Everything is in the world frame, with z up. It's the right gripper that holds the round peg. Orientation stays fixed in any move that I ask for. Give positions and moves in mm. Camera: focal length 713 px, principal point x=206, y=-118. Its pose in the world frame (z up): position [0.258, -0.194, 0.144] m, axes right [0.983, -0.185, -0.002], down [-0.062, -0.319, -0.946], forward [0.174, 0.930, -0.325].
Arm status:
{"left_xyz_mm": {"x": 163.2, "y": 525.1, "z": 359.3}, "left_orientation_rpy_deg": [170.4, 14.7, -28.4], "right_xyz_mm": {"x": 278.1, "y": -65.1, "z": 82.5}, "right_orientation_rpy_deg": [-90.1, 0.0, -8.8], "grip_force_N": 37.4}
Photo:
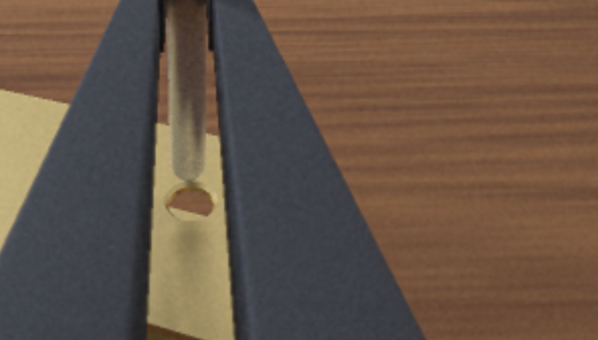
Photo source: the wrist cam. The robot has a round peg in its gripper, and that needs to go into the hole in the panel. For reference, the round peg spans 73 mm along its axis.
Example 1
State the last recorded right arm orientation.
[-90.1, 0.0, -8.8]

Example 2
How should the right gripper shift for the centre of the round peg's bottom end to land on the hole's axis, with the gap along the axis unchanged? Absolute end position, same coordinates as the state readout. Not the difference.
{"x": 278.7, "y": -64.7, "z": 82.5}
